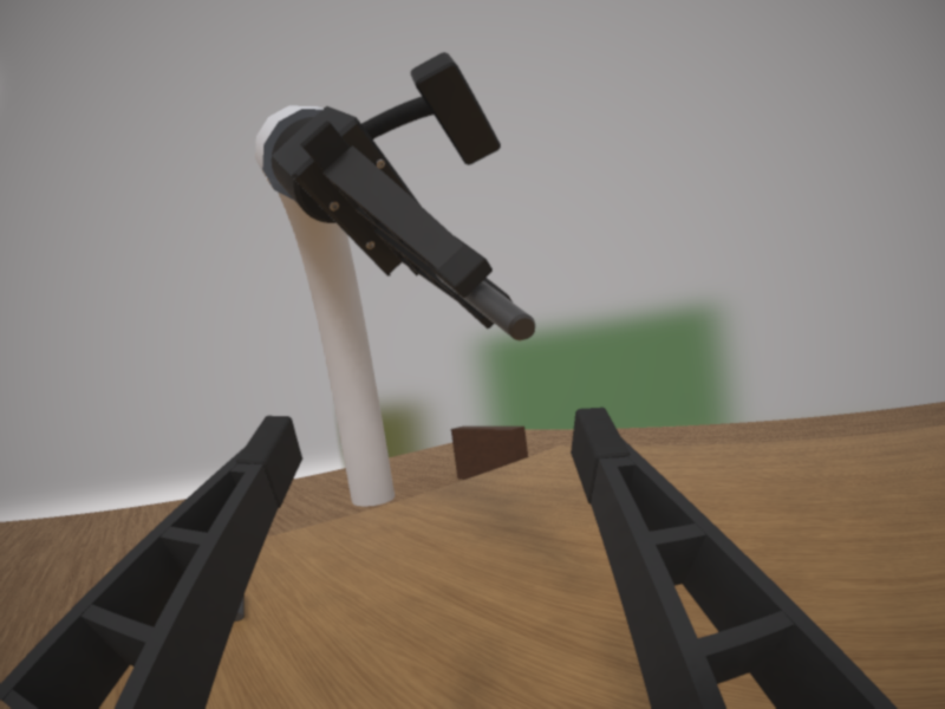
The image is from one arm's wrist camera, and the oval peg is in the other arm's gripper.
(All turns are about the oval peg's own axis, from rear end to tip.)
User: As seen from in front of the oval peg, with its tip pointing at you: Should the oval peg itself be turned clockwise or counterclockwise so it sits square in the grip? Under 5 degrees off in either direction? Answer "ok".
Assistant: Clockwise
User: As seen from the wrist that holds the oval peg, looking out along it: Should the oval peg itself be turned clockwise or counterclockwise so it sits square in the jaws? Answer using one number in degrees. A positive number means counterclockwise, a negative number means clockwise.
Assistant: 14.1
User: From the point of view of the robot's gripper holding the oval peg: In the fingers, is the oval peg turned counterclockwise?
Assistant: No
